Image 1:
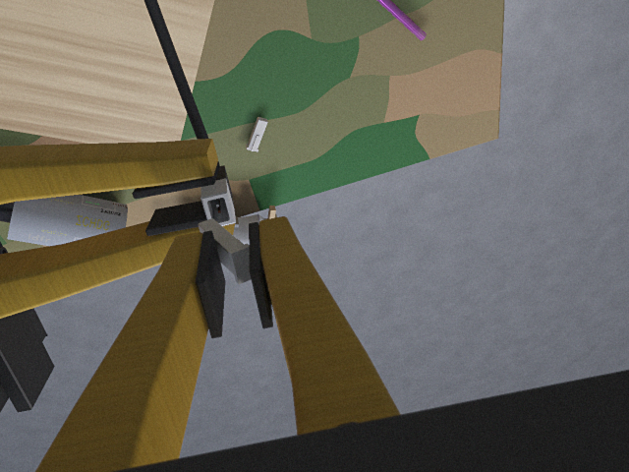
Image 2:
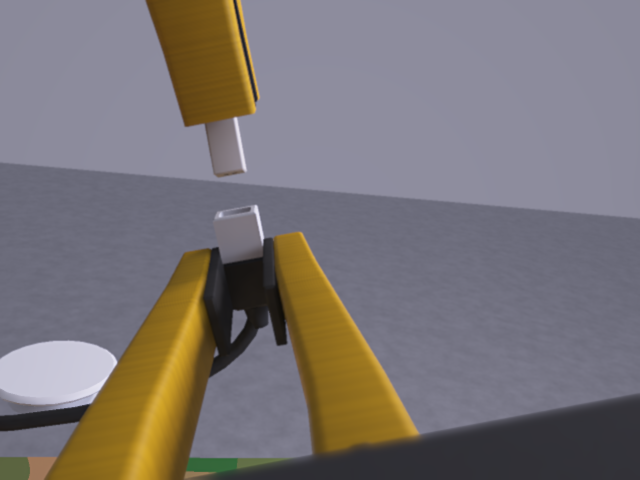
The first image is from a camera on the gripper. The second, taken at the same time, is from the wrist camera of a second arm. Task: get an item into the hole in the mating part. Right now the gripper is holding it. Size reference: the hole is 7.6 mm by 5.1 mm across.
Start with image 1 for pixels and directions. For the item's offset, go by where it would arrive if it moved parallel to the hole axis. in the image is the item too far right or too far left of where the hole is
too far left
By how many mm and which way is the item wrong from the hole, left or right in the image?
3.1 mm left
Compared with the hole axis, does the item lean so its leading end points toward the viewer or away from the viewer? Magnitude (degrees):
Away, 5 degrees
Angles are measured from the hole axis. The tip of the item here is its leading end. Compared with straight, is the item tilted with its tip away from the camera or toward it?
It's tilted with its tip away from the camera.
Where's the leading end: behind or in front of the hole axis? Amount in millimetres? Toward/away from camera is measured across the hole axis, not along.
Behind, 1.9 mm
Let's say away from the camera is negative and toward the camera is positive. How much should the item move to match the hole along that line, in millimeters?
+1.9 mm
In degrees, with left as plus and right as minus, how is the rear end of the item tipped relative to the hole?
-20°
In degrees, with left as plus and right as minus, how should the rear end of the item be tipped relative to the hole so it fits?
+20°
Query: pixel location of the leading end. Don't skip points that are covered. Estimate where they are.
(208, 231)
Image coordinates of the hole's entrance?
(218, 210)
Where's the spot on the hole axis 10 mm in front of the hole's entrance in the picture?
(219, 225)
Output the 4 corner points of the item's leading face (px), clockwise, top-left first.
(197, 223), (212, 217), (218, 240), (203, 246)
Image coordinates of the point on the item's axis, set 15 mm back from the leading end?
(228, 250)
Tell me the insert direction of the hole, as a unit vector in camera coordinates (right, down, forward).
[-0.17, -0.44, 0.88]
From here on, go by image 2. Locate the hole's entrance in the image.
(235, 211)
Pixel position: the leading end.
(230, 173)
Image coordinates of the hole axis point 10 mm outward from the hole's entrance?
(226, 170)
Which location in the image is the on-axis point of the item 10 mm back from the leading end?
(222, 131)
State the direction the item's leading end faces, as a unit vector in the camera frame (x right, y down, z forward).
[0.18, 0.98, -0.04]
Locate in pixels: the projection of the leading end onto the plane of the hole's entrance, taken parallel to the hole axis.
(239, 214)
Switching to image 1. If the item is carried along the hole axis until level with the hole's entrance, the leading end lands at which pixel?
(207, 217)
